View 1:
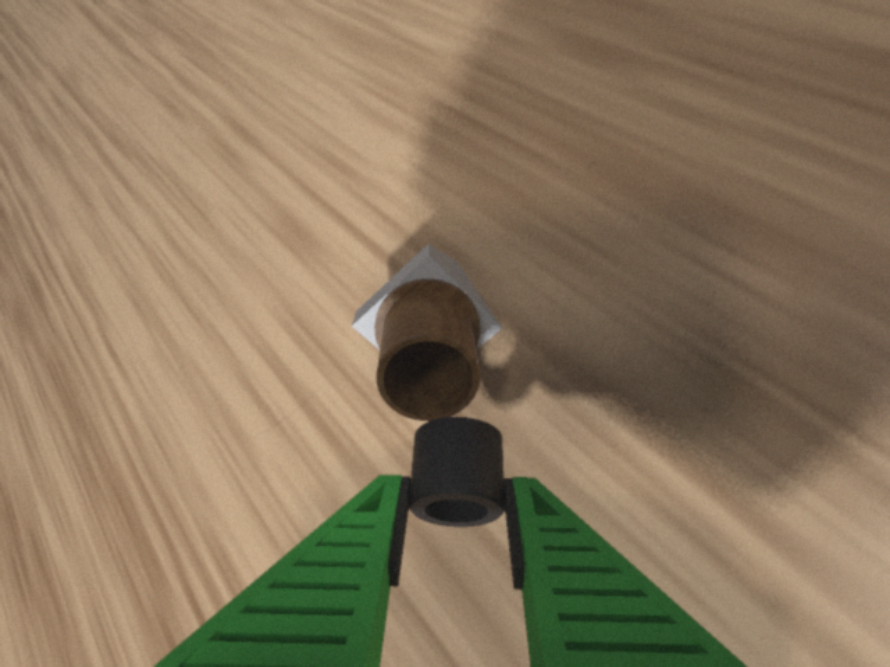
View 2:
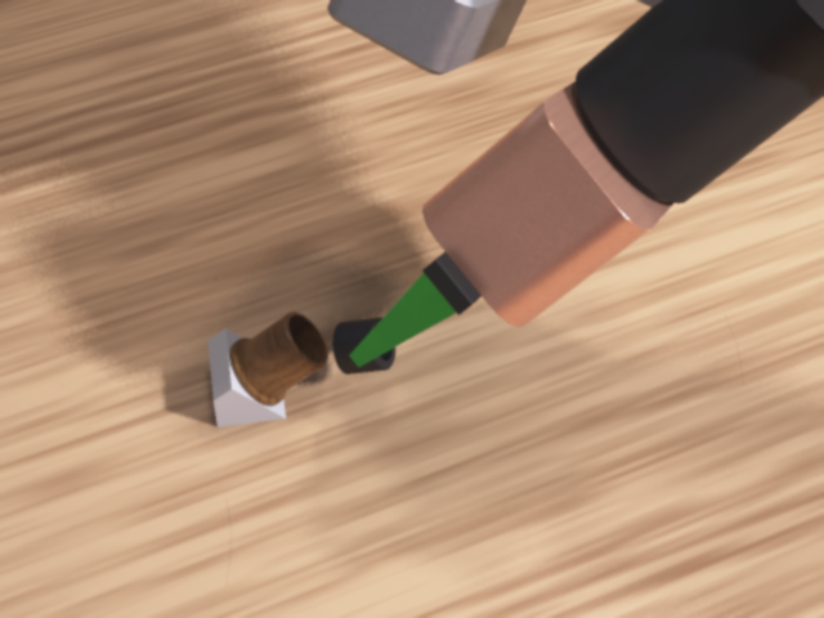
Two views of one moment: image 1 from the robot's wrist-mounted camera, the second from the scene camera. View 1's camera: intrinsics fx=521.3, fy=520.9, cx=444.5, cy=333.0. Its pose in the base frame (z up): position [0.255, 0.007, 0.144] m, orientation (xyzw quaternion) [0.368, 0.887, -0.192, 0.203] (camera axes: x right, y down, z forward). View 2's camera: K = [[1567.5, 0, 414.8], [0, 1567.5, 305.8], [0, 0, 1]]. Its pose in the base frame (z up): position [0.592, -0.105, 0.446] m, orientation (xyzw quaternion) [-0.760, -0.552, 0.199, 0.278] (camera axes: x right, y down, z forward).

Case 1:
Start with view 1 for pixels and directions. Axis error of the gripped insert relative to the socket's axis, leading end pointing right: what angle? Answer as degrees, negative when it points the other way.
5
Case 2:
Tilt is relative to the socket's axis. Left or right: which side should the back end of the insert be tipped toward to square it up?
Right
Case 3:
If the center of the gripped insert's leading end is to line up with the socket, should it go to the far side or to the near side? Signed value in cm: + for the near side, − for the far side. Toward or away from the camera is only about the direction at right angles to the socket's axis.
0.96
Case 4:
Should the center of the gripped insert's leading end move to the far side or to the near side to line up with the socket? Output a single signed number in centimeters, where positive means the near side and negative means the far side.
0.96
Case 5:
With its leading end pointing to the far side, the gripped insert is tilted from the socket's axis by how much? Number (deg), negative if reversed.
-23
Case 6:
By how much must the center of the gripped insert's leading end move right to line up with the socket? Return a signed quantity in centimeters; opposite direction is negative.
-0.51
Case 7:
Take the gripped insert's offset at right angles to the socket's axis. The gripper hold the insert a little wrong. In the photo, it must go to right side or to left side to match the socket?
Left side
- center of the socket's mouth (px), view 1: [428, 380]
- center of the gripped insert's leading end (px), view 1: [458, 438]
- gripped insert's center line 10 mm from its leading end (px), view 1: [456, 489]
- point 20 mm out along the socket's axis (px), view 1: [429, 448]
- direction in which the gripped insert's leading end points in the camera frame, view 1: [0.04, -0.78, 0.63]
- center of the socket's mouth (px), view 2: [307, 338]
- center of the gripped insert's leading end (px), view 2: [345, 348]
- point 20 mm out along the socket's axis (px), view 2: [354, 307]
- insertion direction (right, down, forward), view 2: [-0.76, 0.50, 0.41]
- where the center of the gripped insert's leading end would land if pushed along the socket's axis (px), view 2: [330, 357]
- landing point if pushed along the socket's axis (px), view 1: [456, 418]
